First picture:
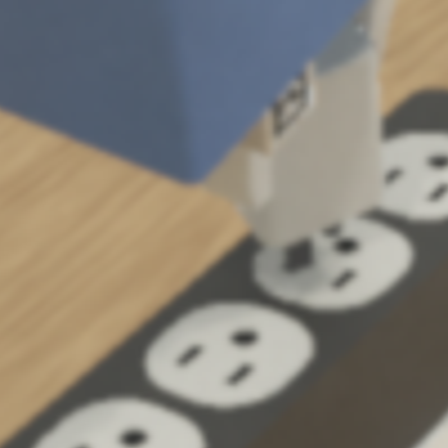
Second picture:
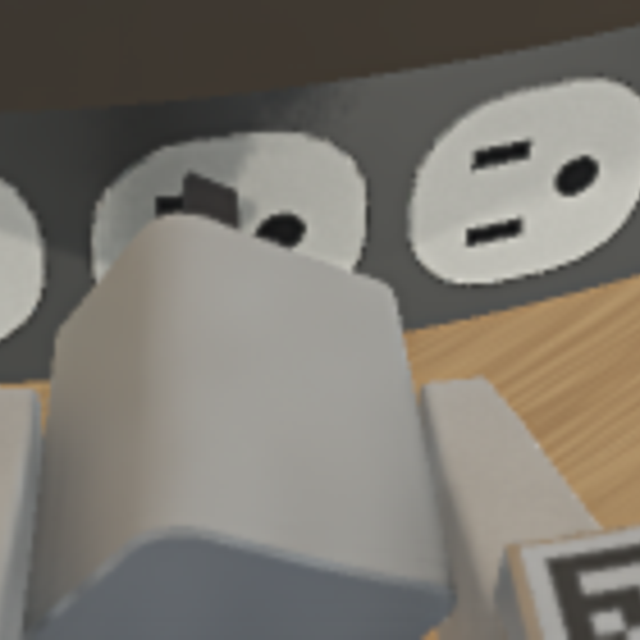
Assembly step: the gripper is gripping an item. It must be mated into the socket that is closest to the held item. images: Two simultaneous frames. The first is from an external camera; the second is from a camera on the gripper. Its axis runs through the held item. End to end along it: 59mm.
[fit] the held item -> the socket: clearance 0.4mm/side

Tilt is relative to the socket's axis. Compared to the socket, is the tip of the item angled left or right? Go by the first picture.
Right.
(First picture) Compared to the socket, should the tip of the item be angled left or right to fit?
Left.
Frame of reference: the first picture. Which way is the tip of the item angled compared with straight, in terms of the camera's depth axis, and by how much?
Away from the camera, 12°
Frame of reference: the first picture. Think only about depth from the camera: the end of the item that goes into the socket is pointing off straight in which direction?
Away from the camera
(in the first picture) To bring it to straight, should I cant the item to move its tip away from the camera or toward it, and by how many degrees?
Tip toward the camera, 12°
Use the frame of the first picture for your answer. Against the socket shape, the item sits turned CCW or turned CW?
CW
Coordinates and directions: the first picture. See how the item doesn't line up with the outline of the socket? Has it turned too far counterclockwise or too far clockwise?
clockwise
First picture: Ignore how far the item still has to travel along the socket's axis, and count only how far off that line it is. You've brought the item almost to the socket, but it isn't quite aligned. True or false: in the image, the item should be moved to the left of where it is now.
False
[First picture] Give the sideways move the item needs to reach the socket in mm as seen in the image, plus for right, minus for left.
+5.0 mm
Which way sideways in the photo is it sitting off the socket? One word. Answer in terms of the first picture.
left
